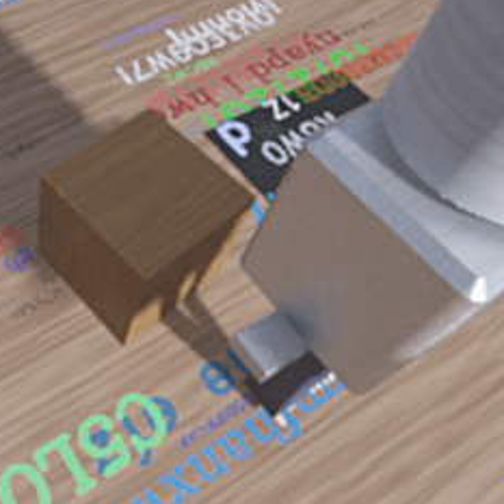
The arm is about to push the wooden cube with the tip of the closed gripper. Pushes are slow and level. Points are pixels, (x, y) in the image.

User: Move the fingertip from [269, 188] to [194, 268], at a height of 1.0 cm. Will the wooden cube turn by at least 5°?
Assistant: Yes
